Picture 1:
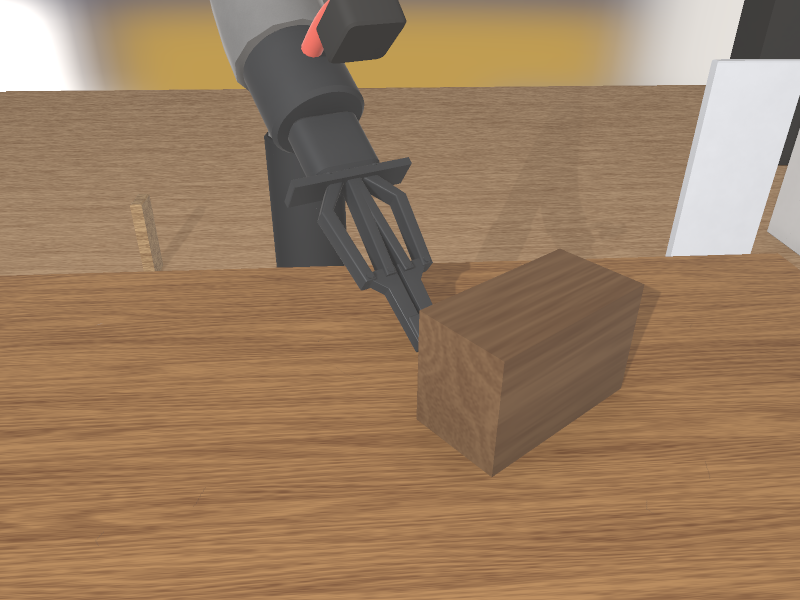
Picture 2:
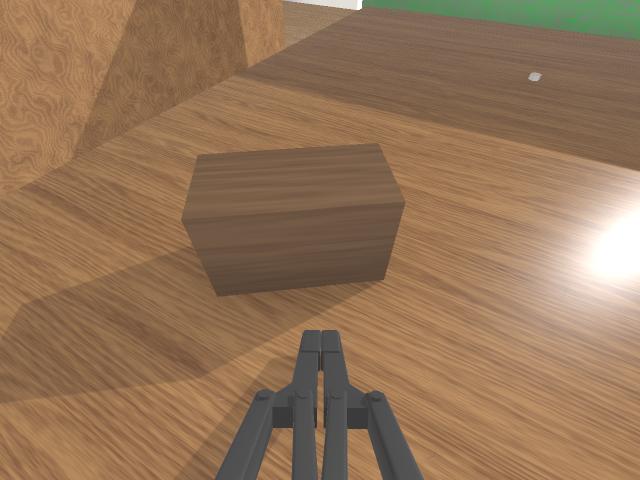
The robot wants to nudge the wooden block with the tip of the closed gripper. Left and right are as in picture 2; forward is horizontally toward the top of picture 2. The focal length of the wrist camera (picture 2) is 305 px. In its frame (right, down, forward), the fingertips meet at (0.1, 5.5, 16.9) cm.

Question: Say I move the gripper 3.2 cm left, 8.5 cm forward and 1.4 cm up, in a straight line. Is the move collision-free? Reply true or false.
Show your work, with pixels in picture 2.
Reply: Path of the gripper's tip: (321, 339) to (276, 215)
Height above the table: 0.8 cm to 2.1 cm
After 3.7 cm, a finger hits the wooden block at (286, 273).
Answer: false

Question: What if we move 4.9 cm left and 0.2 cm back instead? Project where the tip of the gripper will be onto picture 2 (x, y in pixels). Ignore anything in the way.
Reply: (232, 342)

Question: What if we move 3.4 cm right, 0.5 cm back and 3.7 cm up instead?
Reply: (396, 316)

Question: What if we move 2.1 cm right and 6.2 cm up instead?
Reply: (373, 274)
